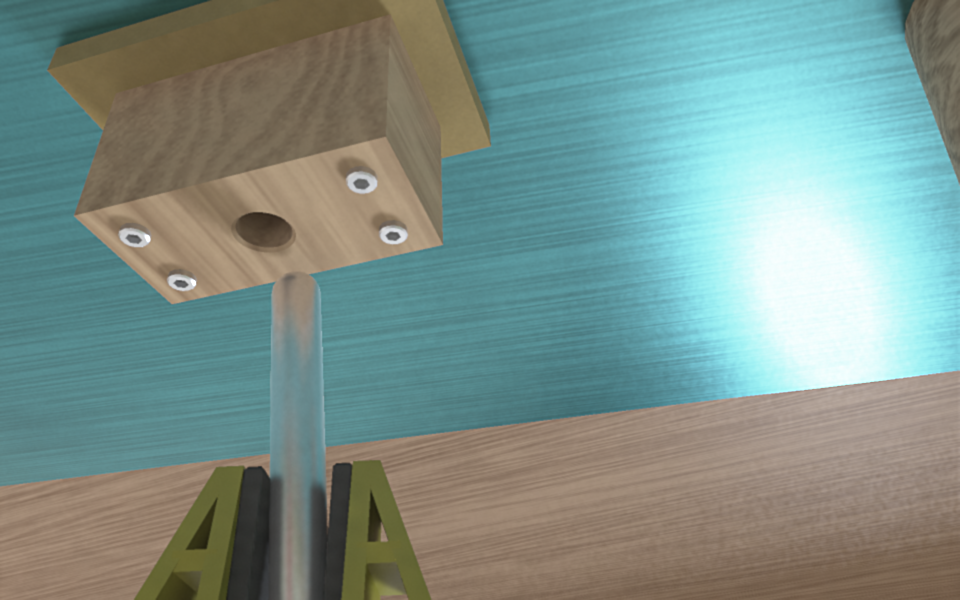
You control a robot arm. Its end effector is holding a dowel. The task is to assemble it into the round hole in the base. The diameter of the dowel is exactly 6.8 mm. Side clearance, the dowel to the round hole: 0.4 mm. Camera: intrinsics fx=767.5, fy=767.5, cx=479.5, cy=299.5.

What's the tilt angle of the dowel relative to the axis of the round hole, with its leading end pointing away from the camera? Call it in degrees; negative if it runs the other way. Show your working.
If it were straight, the dowel would be seen about 54° from end-on
It's seen about 54° from end-on
Its back end leans 54 - 54 = 0°
Final answer: 0
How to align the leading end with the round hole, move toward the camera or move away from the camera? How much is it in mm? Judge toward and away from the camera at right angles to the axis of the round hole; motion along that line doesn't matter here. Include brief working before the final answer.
Leading end at (296, 275), round hole at (263, 232)
Gap along the axis ≈ 2.2 mm
Pushed straight in, it lands at (297, 264)
Its miss has a component of 26.1 px away from the camera
Scale that way ≈ 4.31 px/mm
Offset = 26.1 / 4.31 = 6.1 mm
Final answer: toward, 6.1 mm
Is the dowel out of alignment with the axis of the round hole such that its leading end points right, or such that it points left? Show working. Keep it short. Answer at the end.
Leading end at (296, 275)
30 mm back along its center line: (298, 472)
If it were straight, that would be at (273, 470)
The difference has a component of 25.0 px right
At about 8.28 px/mm, that's 25.0 / 8.28 = 3.0 mm
Its back end leans asin(3.0 / 30) = 6° that way, so its leading end points left
Final answer: left
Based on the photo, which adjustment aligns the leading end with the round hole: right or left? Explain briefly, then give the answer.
Leading end at (296, 275), round hole at (263, 232)
Gap along the axis ≈ 2.2 mm
Pushed straight in, it lands at (297, 264)
Its miss has a component of 37.5 px right
Scale that way ≈ 7.22 px/mm
Offset = 37.5 / 7.22 = 5.2 mm
Final answer: left
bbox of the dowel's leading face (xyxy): [285, 269, 307, 282]
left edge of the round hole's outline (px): (235, 228)
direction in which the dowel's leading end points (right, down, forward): [-0.14, -0.83, 0.54]
